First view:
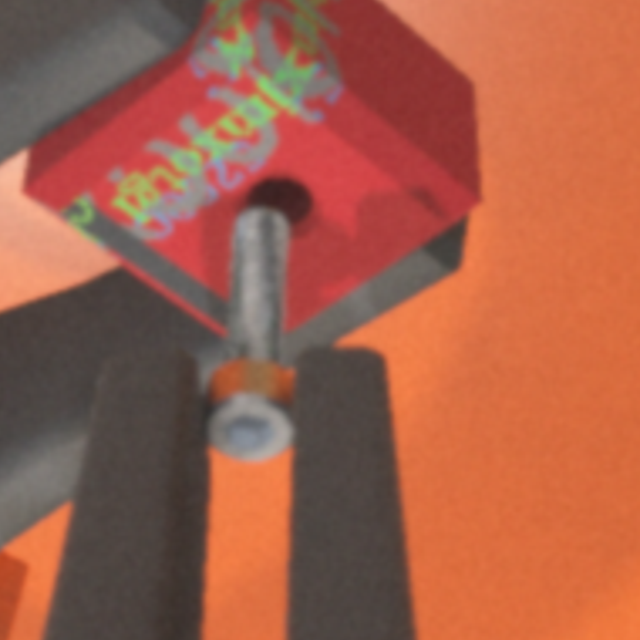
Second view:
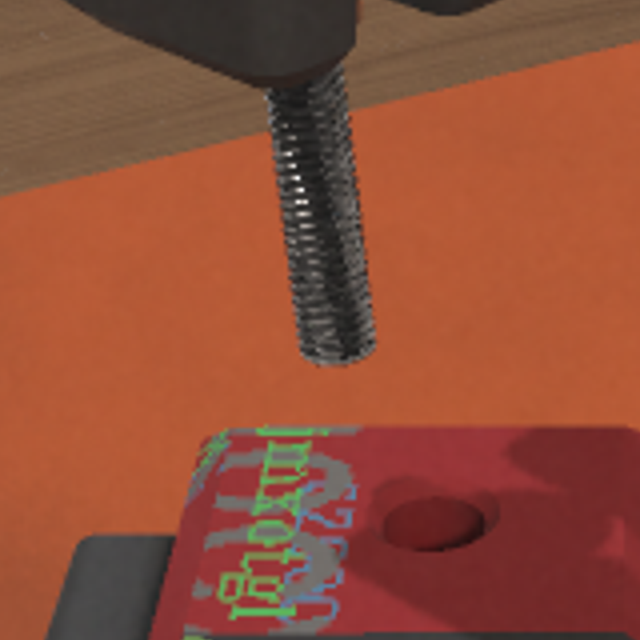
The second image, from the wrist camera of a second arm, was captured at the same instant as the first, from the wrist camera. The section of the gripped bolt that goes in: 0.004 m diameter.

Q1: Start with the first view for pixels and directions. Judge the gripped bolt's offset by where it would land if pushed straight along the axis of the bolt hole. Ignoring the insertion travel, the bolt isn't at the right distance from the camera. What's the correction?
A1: Move it farther from the camera.
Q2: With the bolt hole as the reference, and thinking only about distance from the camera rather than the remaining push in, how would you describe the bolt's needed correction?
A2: Further from the camera
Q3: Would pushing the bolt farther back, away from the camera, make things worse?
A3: No
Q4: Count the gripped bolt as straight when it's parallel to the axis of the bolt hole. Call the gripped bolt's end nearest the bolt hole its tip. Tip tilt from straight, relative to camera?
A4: 4° away from the camera.
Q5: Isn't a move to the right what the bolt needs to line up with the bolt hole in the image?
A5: Yes
